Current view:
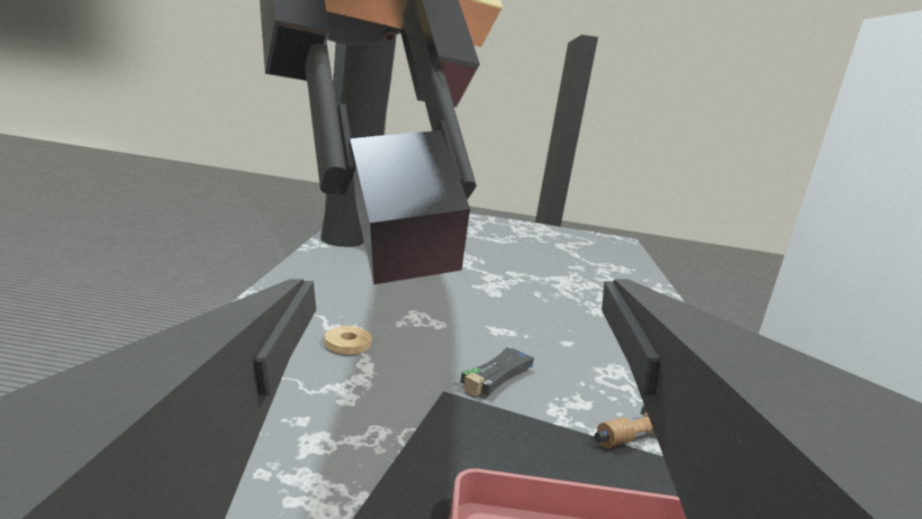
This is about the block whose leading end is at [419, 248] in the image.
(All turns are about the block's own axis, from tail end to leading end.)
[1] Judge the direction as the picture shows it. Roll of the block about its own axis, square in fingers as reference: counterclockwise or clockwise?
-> counterclockwise
